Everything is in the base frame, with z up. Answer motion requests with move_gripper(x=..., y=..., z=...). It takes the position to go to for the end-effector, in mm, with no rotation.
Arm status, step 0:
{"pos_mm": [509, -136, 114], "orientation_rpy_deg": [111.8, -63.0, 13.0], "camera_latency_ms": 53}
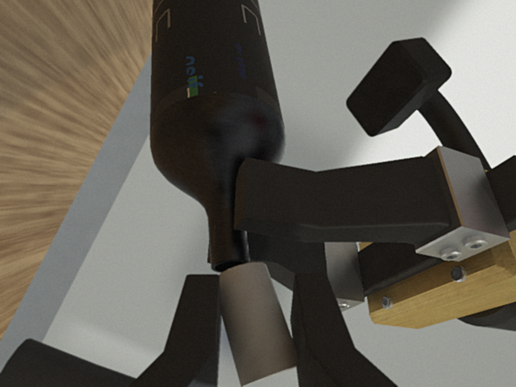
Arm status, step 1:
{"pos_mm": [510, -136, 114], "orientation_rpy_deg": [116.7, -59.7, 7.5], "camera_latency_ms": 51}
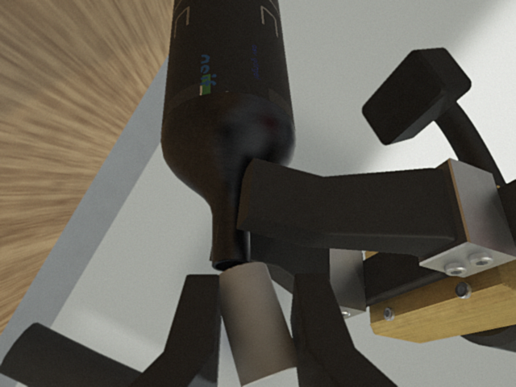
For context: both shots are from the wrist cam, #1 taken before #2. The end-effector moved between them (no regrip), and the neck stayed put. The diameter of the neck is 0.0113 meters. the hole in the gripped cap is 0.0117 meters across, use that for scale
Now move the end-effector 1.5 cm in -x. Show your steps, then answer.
Now at [510, -136, 114]
Move by [-15, 0, 0]
x: 510 - 15 = 495
y: -136 + 0 = -136
z: 114 + 0 = 114
So: move_gripper(x=495, y=-136, z=114)

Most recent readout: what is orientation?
[116.7, -59.7, 7.5]

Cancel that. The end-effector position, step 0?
[509, -136, 114]
